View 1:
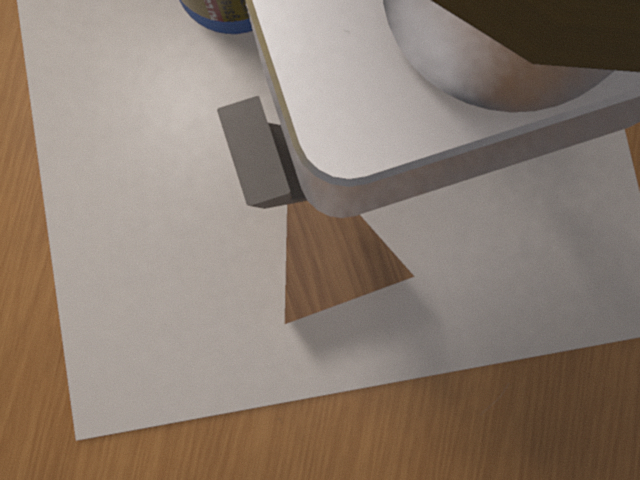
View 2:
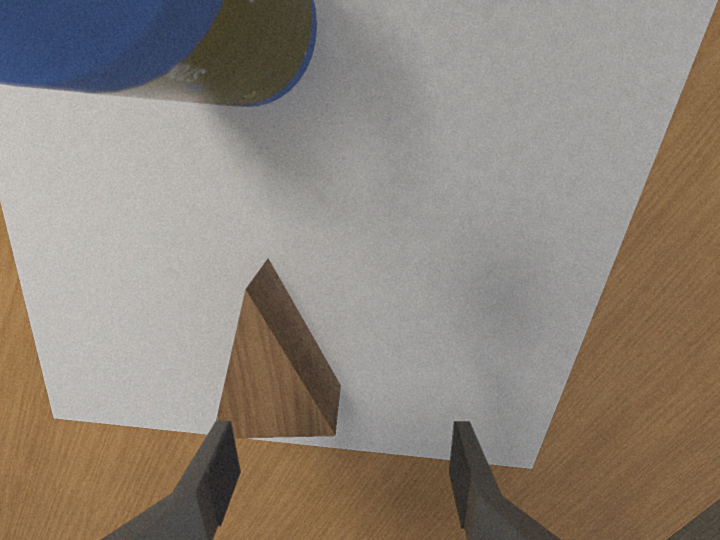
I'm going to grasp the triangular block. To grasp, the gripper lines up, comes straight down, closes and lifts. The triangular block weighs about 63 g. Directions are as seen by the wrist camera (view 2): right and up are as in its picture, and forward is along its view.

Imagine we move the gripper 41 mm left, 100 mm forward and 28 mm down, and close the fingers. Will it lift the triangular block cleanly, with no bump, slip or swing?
No

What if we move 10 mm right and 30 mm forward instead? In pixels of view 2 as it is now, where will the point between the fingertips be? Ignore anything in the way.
(370, 413)

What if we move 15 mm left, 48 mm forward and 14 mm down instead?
(315, 427)

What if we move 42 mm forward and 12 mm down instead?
(347, 429)

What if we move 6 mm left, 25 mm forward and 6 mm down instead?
(330, 432)

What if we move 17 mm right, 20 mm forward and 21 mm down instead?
(389, 476)

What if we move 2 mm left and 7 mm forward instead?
(337, 437)
